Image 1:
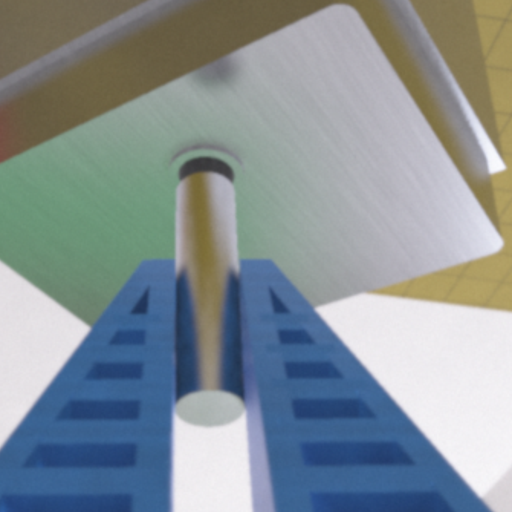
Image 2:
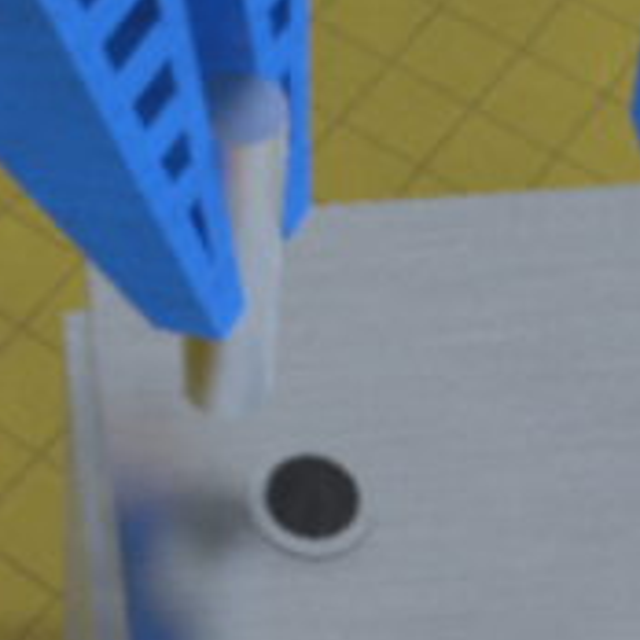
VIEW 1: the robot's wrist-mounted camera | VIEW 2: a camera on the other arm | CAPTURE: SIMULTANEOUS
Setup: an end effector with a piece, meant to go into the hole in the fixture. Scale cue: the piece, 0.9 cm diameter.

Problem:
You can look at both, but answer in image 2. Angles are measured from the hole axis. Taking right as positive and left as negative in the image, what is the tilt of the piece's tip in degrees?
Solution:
2°
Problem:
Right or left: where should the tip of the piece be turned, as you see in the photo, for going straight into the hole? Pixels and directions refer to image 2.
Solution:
left
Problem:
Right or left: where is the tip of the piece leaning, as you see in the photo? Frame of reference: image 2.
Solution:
right
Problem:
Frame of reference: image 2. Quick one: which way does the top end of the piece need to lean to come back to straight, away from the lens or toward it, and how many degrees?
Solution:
Toward the lens, 4°
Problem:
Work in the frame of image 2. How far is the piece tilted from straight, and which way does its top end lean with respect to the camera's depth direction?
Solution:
4 degrees, top end away from the camera
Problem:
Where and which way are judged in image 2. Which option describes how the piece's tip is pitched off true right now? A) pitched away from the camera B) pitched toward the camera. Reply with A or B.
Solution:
B
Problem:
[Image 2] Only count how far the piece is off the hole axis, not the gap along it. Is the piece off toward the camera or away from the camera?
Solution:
away from the camera
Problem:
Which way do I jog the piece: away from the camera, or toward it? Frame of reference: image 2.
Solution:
toward
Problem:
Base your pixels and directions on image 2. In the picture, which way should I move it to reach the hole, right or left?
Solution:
right
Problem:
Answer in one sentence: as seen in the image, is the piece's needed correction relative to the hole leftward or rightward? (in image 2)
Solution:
Its needed correction is rightward.
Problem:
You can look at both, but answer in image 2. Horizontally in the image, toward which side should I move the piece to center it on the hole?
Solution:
The right.
